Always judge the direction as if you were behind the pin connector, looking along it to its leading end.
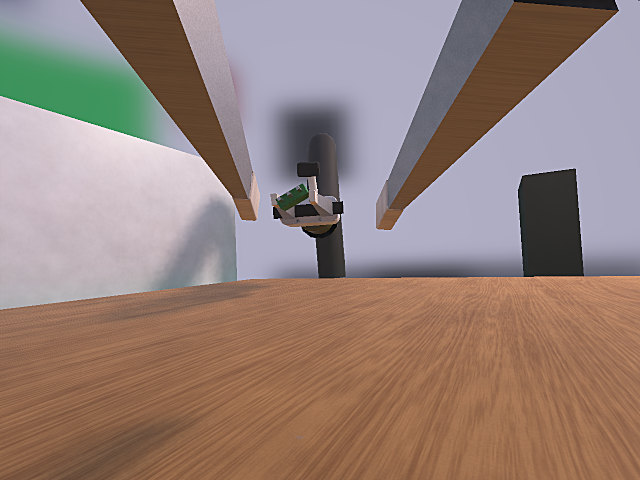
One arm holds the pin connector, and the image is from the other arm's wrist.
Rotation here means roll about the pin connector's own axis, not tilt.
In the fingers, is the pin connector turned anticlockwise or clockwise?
clockwise
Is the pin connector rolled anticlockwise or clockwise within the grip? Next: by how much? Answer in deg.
25° clockwise
